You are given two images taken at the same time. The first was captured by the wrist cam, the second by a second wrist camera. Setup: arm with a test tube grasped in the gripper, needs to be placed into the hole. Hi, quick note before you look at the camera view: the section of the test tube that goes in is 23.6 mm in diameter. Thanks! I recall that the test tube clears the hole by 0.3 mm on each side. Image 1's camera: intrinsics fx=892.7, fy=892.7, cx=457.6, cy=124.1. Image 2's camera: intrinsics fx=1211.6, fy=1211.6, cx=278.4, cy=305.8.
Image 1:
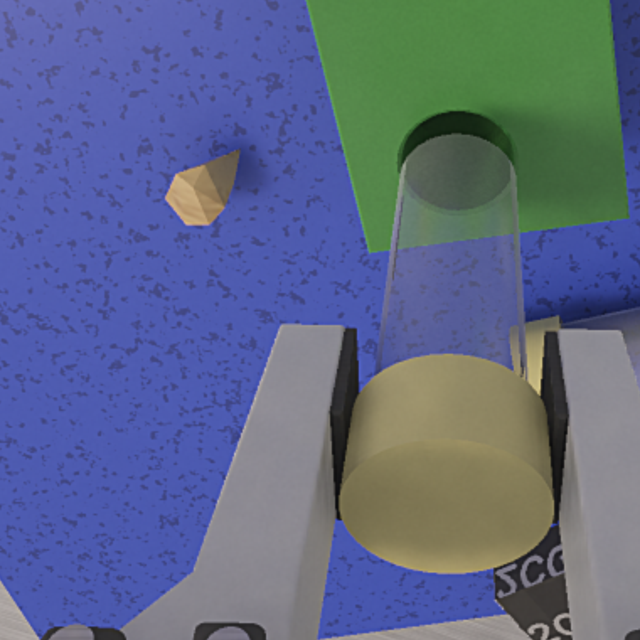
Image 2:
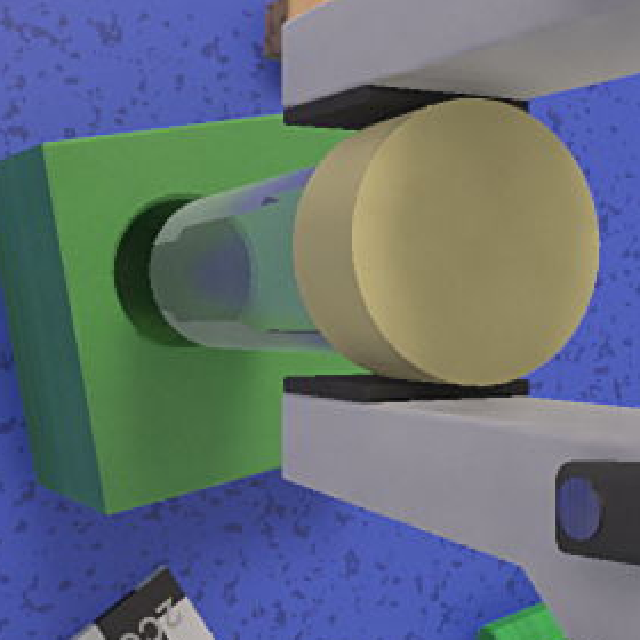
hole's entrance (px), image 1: (458, 164)
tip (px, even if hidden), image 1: (458, 180)
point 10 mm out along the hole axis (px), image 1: (457, 187)
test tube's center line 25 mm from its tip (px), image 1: (455, 261)
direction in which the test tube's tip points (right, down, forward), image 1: [0.02, -0.53, 0.85]
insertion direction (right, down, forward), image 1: [0.00, -0.45, 0.90]
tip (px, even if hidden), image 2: (220, 272)
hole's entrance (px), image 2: (186, 273)
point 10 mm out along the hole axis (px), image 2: (212, 271)
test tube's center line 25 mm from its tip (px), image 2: (283, 264)
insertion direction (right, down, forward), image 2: [-0.47, 0.00, 0.88]
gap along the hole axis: 9.7 mm
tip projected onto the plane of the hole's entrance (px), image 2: (195, 273)
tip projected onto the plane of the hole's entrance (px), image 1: (458, 157)
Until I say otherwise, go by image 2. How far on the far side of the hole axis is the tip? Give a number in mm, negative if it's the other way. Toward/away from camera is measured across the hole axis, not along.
1.6
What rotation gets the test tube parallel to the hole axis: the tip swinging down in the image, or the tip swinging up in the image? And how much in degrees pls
1° up
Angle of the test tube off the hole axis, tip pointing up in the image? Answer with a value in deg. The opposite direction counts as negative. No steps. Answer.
-1
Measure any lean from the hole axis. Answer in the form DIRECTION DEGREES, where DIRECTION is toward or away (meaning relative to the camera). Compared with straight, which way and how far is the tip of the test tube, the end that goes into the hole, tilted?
away 5
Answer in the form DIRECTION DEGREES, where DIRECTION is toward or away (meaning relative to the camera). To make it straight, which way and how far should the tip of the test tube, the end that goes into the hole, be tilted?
toward 5
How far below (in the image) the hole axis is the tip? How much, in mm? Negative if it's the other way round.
0.1
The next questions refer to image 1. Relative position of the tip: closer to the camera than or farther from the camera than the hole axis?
closer
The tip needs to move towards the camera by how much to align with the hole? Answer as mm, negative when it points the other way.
-1.6
